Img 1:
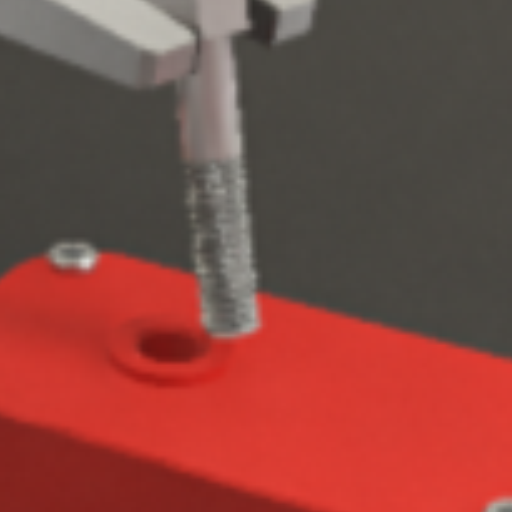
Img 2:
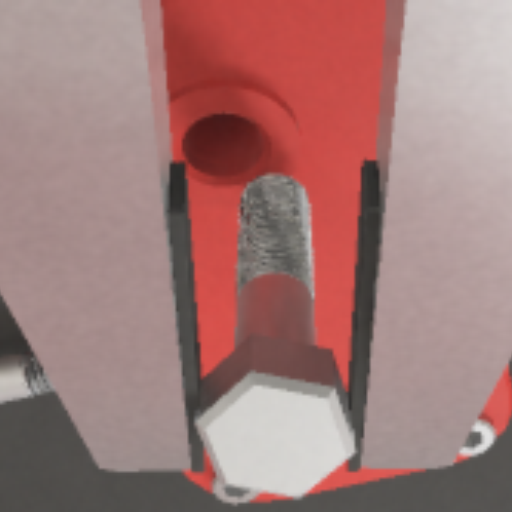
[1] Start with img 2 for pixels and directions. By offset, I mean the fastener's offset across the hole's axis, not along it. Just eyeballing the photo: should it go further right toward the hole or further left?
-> It should go further left.

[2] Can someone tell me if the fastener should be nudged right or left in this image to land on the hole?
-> It should be nudged left.

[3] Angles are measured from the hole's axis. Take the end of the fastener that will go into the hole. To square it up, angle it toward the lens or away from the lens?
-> Toward the lens

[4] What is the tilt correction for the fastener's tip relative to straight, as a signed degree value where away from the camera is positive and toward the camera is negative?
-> -11°

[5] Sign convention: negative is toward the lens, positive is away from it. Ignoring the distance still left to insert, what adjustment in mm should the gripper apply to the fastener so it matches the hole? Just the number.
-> -4.3

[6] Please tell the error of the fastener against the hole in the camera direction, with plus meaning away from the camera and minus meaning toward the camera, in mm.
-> +4.3 mm
